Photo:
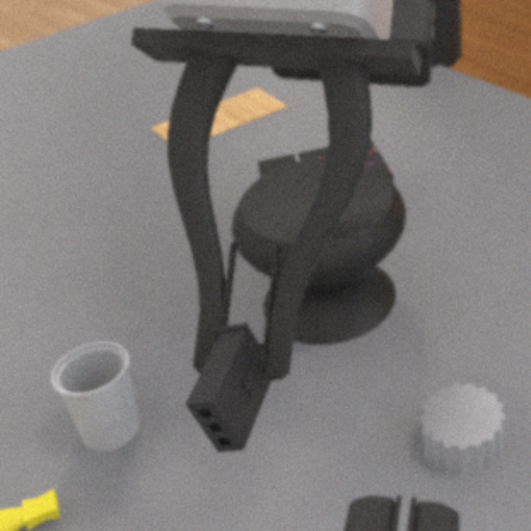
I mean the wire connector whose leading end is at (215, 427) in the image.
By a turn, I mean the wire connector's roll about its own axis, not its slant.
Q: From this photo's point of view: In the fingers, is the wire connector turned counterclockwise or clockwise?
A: Counterclockwise

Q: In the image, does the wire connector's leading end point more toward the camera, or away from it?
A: Toward

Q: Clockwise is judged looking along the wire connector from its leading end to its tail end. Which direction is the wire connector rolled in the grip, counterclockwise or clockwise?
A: Counterclockwise

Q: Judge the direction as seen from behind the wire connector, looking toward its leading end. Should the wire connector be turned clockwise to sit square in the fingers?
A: No

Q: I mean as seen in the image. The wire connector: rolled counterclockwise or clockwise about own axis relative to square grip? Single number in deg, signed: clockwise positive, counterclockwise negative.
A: -15
